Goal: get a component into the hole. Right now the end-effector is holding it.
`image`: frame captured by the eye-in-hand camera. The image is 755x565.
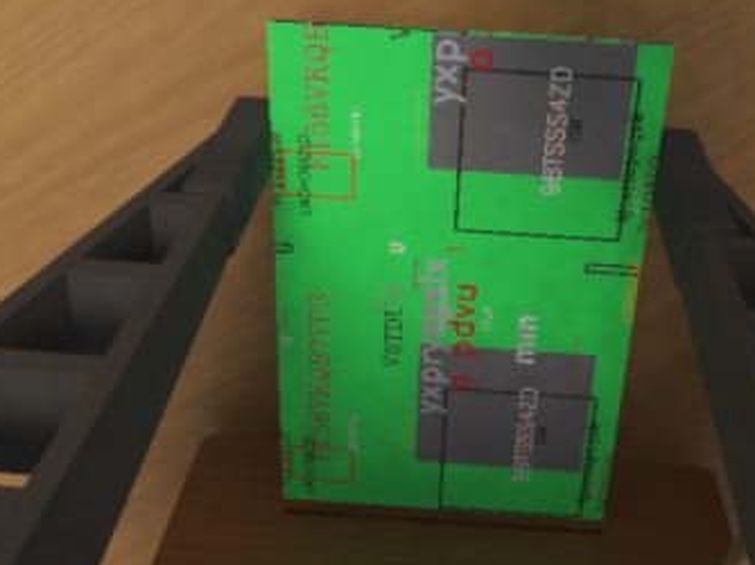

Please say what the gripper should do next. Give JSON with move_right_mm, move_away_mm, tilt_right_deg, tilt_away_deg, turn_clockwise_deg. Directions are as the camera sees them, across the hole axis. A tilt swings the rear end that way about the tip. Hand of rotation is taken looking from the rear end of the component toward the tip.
{"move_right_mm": 0.0, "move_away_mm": 0.1, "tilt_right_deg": 0, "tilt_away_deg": 0, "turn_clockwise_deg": 0}
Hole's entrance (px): [441, 521]
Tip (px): [442, 507]
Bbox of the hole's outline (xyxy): [288, 507, 594, 535]
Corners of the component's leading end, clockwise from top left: [292, 494], [593, 516], [593, 520], [291, 499]
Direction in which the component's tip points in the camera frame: [-0.05, 0.92, 0.39]
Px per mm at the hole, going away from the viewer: 4.9
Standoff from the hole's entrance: 3 mm
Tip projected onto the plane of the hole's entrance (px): [441, 521]
